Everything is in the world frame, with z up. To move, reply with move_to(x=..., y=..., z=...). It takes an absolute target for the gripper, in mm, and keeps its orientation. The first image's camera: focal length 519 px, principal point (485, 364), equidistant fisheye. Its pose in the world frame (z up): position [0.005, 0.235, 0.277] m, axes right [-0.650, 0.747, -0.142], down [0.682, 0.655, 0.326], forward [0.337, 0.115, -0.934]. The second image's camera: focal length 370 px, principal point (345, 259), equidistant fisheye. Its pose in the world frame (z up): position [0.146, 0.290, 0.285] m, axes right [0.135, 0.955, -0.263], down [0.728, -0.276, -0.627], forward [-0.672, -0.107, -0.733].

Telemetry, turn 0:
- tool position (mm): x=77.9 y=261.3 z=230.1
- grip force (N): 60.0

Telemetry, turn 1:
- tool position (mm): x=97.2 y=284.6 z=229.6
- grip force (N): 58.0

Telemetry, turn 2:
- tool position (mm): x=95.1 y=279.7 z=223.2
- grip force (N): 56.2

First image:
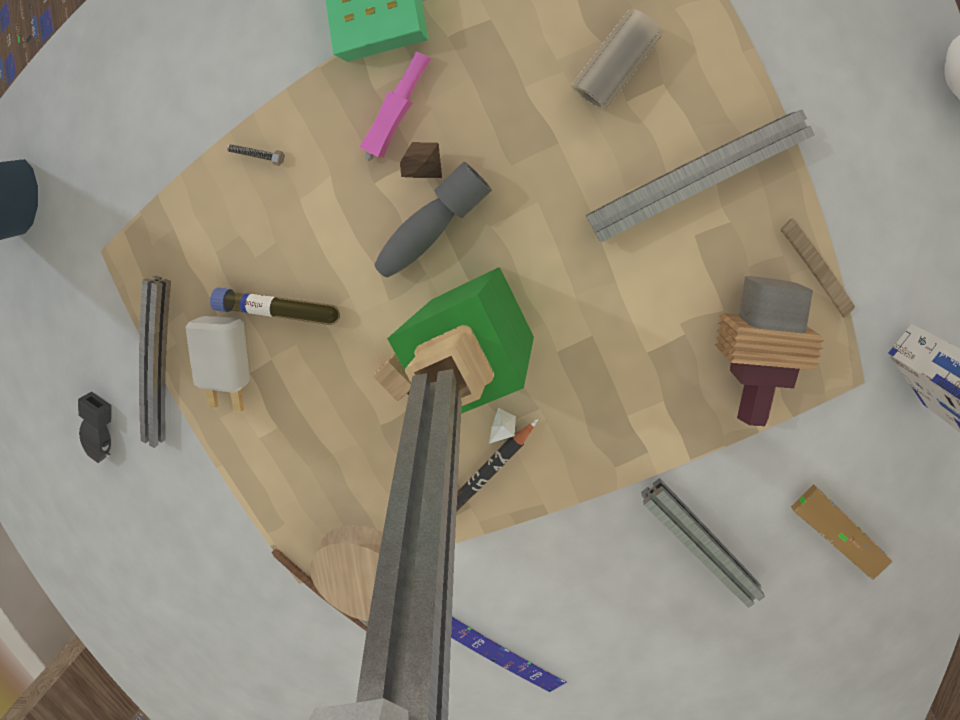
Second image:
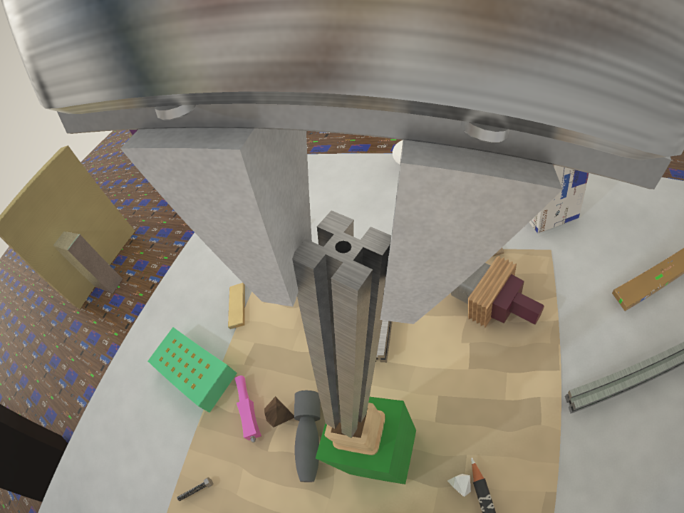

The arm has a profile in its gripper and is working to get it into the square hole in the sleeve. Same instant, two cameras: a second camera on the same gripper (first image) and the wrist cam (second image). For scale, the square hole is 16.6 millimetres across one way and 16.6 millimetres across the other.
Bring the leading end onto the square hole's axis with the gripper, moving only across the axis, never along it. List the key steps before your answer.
Now at x=95.1 y=279.7 z=223.2
Move by x=-0.6 y=0.3 z=0.0
x: 95.1 - 0.6 = 94.5
y: 279.7 + 0.3 = 280.0
z: 223.2 + 0.0 = 223.2
Answer: move_to(x=94.5, y=280.0, z=223.2)
